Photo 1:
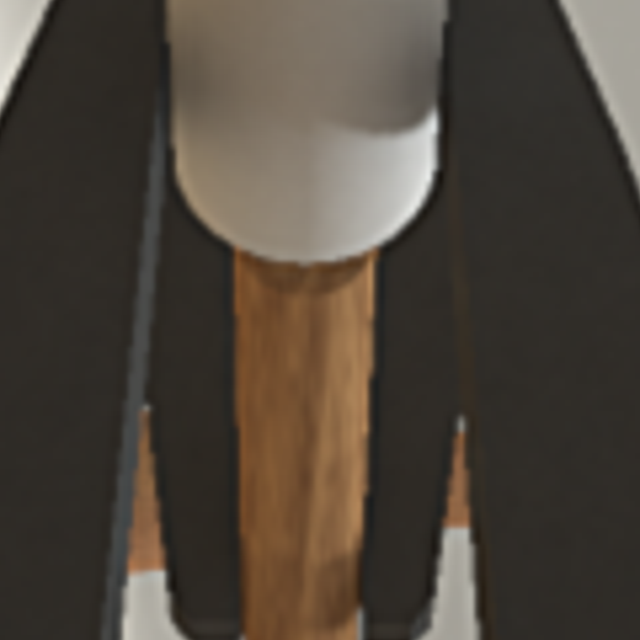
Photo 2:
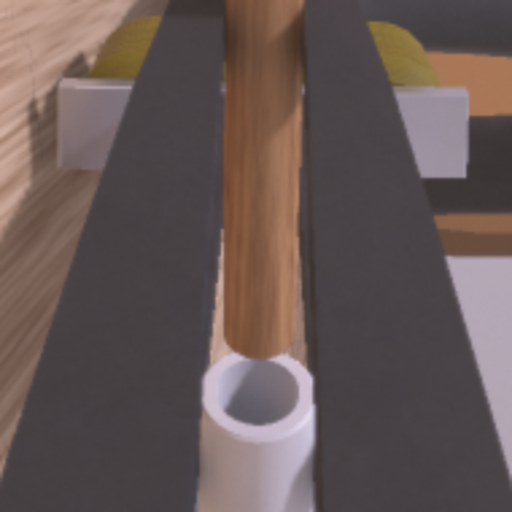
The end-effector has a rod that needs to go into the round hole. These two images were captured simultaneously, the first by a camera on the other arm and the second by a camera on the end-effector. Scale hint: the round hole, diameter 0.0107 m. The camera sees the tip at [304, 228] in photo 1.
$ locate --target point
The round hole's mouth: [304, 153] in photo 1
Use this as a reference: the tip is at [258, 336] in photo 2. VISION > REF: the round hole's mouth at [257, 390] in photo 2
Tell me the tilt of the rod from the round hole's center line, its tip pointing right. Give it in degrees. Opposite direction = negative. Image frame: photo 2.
0.0
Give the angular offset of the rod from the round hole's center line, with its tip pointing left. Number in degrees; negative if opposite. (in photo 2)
0.0
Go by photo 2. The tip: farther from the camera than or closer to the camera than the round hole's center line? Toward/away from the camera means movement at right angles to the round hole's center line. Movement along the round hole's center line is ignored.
Closer
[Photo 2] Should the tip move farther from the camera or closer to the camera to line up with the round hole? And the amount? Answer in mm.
Farther, 2.1 mm
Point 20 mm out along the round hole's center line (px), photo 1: [302, 343]
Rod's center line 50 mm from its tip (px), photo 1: [300, 611]
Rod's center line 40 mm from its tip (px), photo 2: [264, 47]
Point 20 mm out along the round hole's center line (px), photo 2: [259, 260]
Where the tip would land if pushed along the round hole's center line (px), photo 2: [257, 403]
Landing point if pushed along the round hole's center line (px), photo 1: [305, 124]
